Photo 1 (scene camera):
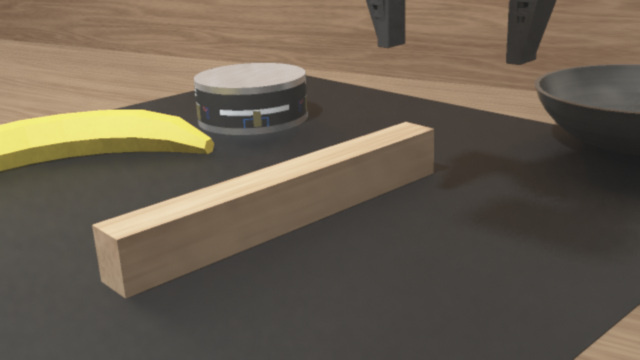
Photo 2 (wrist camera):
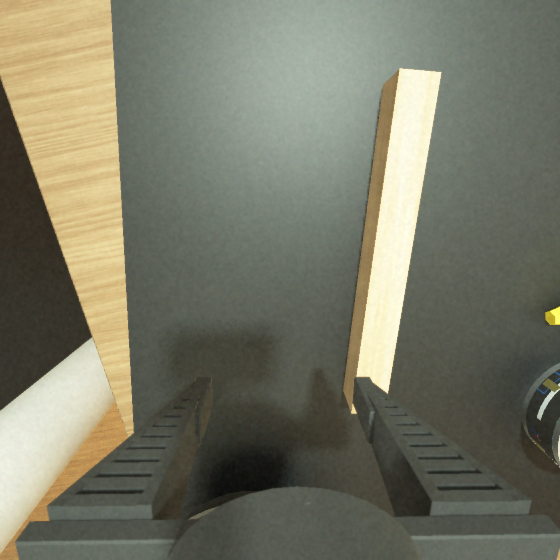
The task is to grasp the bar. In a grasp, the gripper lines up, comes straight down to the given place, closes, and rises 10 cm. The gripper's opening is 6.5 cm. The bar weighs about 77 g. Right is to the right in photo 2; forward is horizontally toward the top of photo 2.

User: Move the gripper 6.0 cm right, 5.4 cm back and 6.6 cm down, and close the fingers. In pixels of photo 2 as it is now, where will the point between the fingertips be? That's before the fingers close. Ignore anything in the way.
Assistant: [366, 406]

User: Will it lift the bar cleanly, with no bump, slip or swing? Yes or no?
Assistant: Yes

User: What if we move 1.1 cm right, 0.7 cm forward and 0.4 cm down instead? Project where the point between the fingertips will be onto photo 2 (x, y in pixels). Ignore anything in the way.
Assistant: [305, 372]

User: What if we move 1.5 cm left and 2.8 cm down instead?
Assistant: [254, 361]

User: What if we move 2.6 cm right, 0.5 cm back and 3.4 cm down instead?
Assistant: [328, 363]

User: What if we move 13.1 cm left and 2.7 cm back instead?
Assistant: [6, 444]
